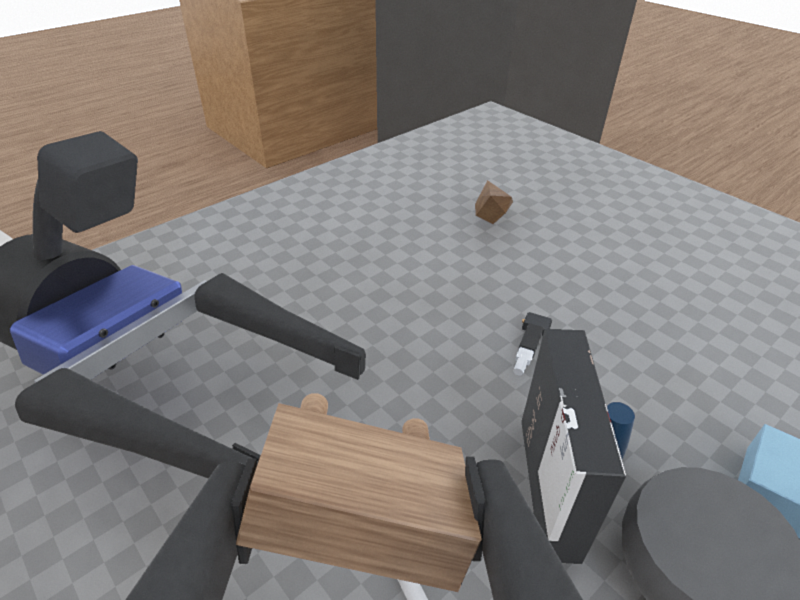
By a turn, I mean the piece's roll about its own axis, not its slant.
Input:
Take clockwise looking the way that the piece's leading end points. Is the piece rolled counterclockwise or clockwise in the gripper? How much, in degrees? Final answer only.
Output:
clockwise, 16°

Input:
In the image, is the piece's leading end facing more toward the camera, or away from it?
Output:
away
